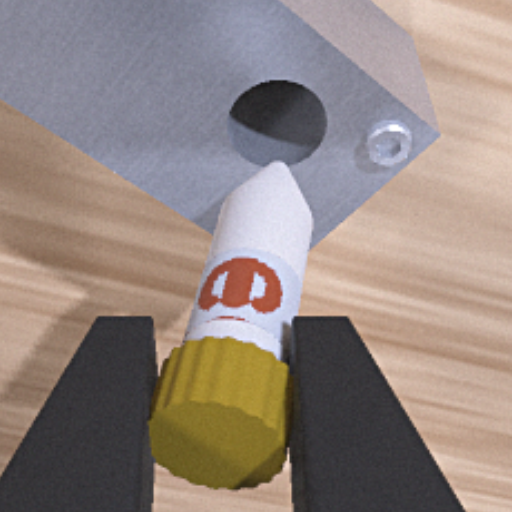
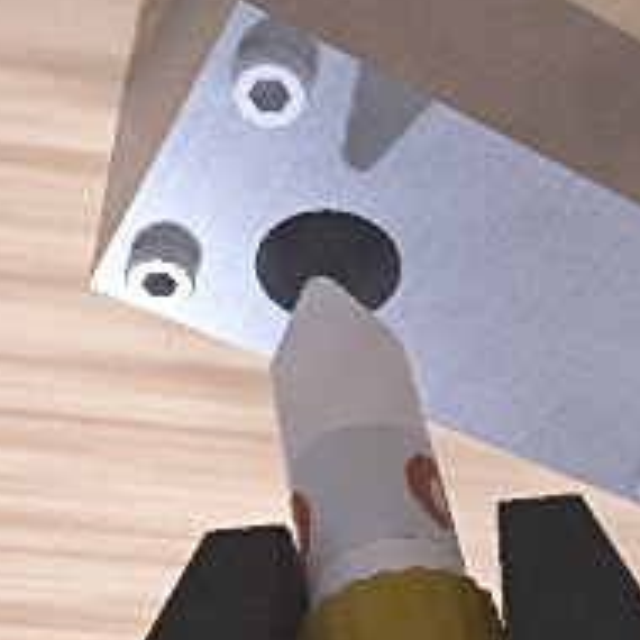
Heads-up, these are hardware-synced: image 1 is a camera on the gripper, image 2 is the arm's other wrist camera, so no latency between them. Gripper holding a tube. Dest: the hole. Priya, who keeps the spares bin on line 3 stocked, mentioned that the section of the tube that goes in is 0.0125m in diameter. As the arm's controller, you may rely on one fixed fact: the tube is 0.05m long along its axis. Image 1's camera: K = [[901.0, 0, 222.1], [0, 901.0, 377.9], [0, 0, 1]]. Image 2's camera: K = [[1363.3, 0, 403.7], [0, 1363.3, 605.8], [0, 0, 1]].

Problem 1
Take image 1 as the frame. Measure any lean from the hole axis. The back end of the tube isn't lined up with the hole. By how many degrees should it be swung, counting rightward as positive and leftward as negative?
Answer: +10°
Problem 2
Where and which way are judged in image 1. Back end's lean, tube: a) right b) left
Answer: b
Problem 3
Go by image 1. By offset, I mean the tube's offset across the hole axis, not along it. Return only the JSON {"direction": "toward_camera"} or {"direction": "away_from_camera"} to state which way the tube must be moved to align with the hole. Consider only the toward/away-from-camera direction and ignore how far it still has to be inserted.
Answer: {"direction": "toward_camera"}
